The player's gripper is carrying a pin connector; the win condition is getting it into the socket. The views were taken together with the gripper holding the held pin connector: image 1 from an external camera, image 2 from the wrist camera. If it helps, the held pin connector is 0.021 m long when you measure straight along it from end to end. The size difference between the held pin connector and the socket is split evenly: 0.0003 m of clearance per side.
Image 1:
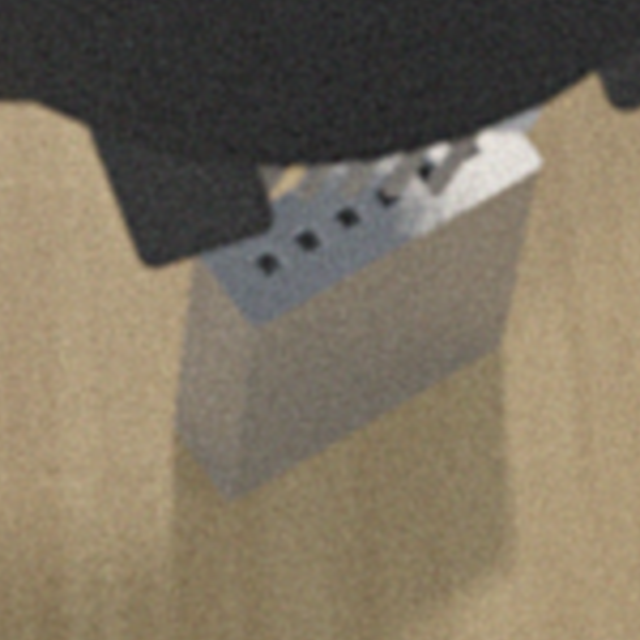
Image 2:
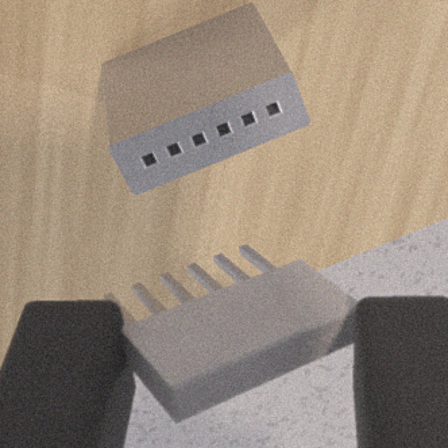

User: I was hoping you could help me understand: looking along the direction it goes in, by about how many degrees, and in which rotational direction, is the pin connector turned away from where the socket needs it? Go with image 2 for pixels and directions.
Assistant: 17° clockwise

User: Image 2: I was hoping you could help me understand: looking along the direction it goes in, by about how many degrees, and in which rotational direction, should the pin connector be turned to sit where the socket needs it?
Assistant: 17° counterclockwise

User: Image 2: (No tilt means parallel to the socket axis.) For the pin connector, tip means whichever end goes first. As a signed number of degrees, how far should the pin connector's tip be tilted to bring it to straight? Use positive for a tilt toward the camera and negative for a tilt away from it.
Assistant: +2°

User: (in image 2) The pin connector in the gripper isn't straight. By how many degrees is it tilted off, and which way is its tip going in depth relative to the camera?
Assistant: 2°, tip away from the camera

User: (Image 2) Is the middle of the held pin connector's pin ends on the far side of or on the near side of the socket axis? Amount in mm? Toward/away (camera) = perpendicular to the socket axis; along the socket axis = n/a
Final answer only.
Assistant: 6.8 mm to the far side

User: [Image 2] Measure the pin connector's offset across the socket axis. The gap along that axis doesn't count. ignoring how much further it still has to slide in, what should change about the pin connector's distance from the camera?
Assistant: make it closer

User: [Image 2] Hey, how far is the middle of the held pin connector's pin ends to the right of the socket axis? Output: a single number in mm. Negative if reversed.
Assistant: -7.9

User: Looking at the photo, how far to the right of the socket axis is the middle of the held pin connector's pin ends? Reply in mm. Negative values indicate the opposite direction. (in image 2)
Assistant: -7.9

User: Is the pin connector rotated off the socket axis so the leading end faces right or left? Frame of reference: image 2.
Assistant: Left

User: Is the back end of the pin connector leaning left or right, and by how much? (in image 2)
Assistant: Right, 21°

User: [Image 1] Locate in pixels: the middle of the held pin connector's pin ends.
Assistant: (325, 192)

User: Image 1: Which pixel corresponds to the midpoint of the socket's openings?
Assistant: (367, 204)

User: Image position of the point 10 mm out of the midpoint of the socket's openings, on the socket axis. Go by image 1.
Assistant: (378, 137)

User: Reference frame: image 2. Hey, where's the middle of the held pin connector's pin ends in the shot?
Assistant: (178, 272)

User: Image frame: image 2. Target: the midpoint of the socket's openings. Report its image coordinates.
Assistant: (211, 135)

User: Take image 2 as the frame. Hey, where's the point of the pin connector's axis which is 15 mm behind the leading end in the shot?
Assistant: (242, 332)

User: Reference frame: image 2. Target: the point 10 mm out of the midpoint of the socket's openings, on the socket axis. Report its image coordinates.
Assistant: (222, 171)

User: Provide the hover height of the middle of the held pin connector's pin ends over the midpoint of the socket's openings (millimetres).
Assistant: 18.8

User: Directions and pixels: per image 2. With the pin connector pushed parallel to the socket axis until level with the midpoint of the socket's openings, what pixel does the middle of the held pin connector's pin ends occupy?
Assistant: (163, 192)

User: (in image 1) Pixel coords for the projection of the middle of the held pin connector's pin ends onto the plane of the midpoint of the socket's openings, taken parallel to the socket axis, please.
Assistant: (306, 318)
